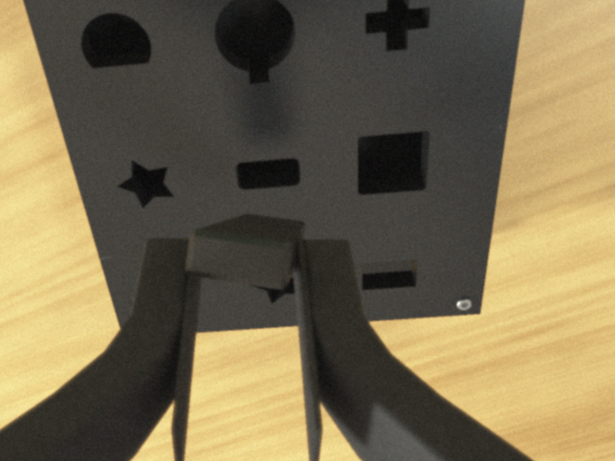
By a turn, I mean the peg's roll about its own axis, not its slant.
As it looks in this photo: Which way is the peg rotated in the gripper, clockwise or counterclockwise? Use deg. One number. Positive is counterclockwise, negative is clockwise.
-7
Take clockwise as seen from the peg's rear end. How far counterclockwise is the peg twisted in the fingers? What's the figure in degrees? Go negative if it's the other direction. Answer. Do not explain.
-7
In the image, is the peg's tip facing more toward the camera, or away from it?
away
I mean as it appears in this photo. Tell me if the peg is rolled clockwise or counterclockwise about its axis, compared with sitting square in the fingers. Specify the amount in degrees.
7° clockwise
